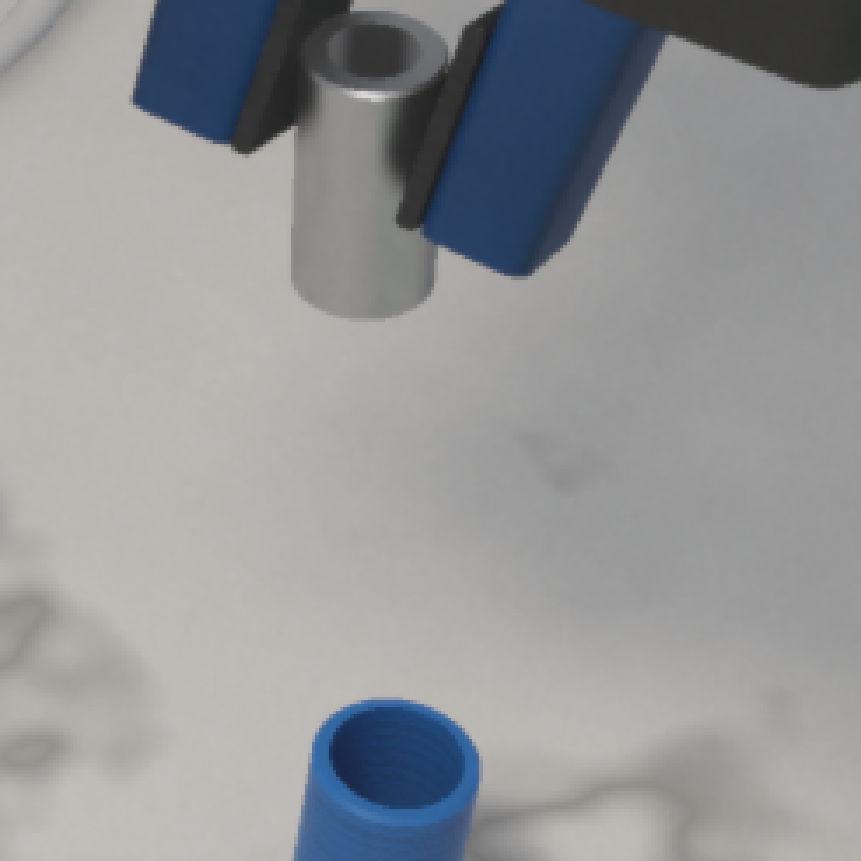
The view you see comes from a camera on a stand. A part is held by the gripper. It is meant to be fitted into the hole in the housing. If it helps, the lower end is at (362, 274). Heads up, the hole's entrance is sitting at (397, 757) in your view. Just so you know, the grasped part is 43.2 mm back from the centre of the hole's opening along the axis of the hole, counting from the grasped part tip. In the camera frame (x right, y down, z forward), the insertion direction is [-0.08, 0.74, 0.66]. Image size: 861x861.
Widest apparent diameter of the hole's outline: 138 px
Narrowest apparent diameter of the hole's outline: 100 px
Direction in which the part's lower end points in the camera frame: [0.00, 0.78, 0.63]
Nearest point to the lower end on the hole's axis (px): (477, 329)
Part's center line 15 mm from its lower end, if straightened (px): (389, 105)
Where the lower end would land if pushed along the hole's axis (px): (292, 703)

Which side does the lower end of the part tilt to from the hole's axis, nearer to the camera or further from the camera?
Nearer

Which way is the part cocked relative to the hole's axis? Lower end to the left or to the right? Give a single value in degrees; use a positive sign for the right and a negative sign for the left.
5

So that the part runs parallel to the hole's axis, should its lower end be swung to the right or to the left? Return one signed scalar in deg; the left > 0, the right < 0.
5

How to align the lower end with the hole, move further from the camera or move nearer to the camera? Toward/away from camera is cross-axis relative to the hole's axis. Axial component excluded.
Nearer

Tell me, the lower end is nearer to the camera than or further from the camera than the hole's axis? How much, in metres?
Further, 0.0035 m
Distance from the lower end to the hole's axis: 0.0091 m
